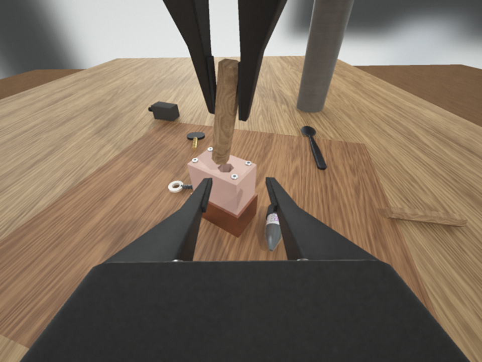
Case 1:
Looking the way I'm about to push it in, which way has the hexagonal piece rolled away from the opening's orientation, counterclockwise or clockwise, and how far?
Counterclockwise, 10°.
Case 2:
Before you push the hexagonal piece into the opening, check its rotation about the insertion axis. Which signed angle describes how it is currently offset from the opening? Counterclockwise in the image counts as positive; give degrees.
+10°
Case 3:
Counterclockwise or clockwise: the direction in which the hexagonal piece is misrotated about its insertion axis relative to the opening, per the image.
counterclockwise
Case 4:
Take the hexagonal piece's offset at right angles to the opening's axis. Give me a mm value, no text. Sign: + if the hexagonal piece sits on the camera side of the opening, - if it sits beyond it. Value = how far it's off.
3.8
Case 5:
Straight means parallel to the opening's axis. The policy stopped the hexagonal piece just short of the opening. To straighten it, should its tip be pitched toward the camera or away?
Its tip should be pitched toward the camera.
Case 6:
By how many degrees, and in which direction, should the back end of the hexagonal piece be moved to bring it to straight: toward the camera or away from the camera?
9°, away from the camera
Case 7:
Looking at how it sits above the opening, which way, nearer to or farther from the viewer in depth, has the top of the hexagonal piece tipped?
Toward the viewer
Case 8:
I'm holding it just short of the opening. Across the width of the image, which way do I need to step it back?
To the right.
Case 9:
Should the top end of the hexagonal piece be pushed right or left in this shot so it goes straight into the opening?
Left.
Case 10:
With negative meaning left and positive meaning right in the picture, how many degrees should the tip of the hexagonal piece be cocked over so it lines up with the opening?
9°
